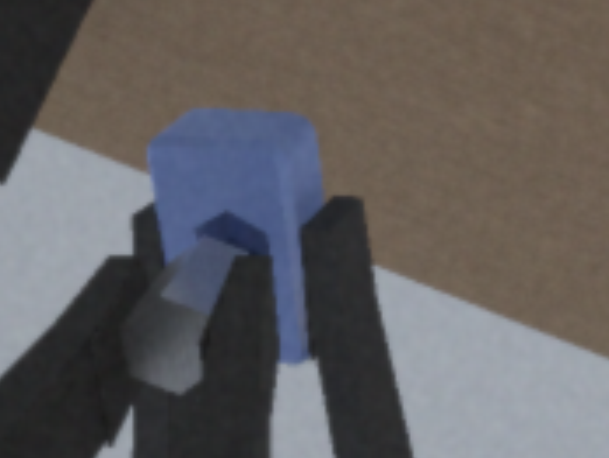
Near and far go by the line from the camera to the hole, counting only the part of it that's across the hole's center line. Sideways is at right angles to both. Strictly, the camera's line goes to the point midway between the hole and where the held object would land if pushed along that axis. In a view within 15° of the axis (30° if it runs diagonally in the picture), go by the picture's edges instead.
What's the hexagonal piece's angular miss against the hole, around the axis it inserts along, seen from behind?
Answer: 5 degrees counterclockwise

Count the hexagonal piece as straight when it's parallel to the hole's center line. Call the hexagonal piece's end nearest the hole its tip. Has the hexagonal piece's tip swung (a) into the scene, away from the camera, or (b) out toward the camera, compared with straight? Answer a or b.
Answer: a

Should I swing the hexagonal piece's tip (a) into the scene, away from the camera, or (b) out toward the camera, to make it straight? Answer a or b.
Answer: b

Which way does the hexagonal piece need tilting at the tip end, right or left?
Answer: Right

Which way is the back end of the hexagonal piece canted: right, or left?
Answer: It's canted right.

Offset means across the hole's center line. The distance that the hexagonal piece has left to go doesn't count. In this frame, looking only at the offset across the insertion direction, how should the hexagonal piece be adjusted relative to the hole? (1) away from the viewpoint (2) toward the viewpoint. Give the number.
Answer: 1

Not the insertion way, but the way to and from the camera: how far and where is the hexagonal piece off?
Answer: 2 mm too close to the camera
